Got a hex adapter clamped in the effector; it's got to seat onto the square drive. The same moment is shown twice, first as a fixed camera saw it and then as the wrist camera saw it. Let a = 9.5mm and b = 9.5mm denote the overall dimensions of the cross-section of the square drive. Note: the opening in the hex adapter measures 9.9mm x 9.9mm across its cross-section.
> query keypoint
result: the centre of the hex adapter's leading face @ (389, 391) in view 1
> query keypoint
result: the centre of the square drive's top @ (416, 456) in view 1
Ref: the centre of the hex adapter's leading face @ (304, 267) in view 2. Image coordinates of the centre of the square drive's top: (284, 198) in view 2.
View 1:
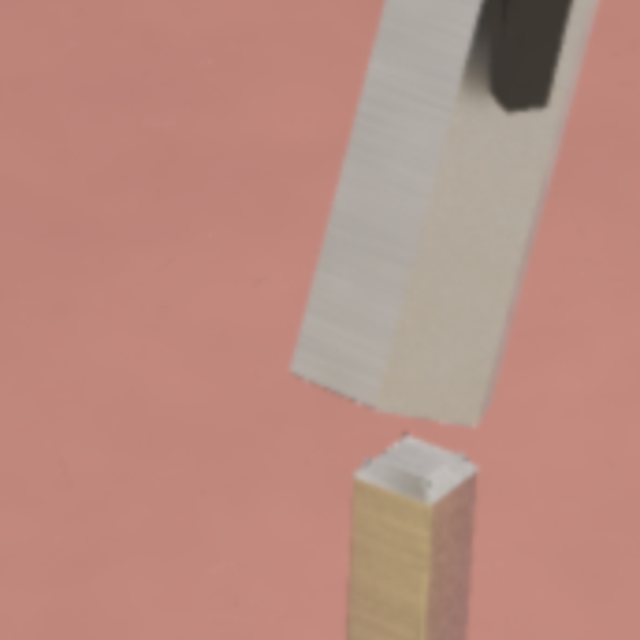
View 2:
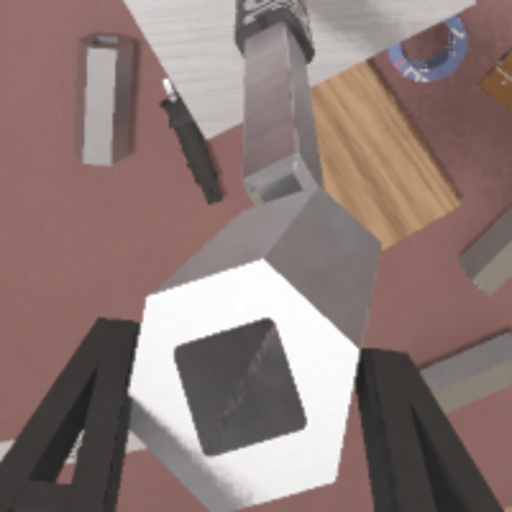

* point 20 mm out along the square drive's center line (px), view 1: (425, 286)
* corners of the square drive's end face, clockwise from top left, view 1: (363, 459), (404, 429), (469, 453), (428, 484)
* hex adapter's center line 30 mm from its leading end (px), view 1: (464, 106)
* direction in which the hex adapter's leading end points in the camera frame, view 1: [-0.22, 0.96, 0.19]
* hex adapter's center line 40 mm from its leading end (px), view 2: (256, 354)
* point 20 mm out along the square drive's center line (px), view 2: (290, 275)
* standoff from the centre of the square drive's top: 10.1 mm
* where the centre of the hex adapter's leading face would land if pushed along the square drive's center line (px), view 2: (300, 229)
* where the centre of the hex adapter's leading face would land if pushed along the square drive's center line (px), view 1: (385, 477)

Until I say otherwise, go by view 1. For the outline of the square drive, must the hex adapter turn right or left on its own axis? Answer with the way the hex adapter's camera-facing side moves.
right

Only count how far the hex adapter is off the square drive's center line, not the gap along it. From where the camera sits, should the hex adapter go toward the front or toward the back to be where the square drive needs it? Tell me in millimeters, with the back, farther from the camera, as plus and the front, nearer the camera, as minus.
+4.5 mm

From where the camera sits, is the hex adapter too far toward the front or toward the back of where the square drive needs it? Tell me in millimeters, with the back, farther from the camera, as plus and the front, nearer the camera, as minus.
-4.5 mm

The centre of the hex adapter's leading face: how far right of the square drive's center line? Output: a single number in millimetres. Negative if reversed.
-3.0

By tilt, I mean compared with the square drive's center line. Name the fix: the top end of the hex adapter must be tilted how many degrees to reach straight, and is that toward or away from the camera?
18 degrees toward the camera
